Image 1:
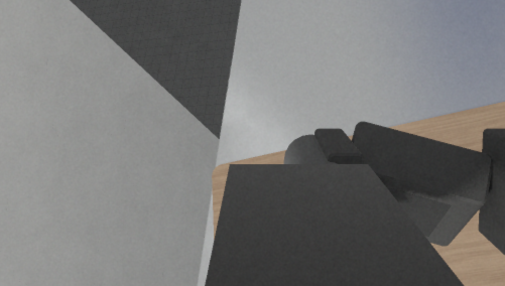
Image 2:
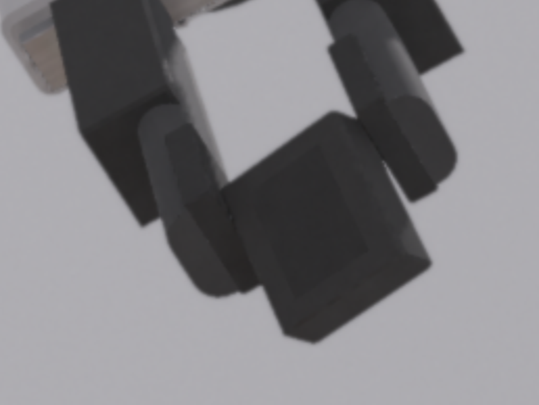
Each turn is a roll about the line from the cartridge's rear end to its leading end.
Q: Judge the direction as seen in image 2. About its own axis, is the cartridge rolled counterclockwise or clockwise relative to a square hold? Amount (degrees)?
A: 17.6° counterclockwise
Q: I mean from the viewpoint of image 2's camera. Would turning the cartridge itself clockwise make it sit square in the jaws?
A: Yes
